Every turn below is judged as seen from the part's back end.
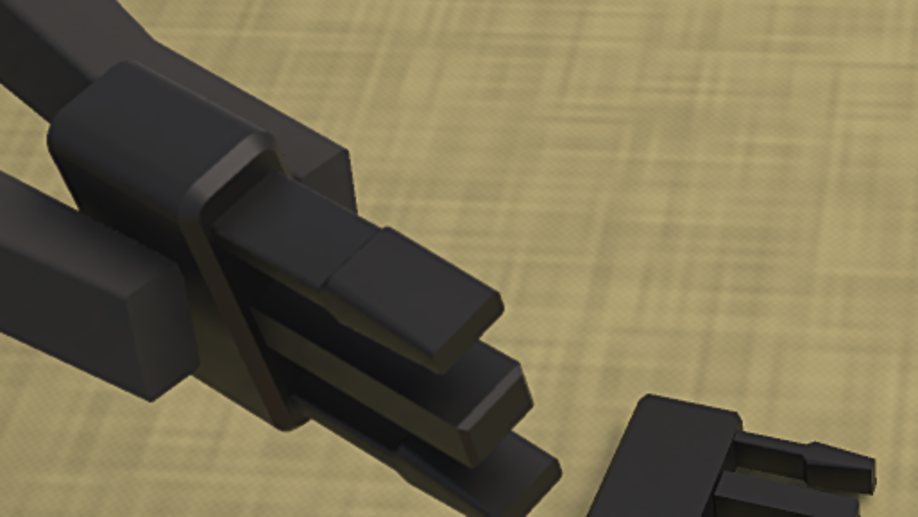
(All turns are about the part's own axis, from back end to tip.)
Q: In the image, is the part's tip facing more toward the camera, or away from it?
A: toward

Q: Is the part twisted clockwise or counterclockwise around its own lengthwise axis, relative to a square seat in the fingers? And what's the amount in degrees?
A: clockwise, 13°
